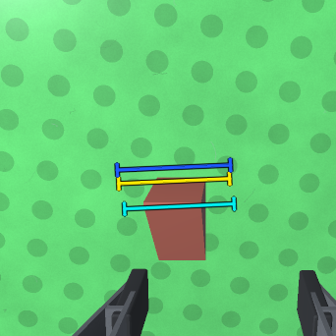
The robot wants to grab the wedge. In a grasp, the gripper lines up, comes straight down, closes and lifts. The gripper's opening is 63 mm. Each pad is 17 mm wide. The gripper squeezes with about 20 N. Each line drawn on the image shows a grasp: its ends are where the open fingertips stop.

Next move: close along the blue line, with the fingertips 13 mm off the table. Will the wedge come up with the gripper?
No
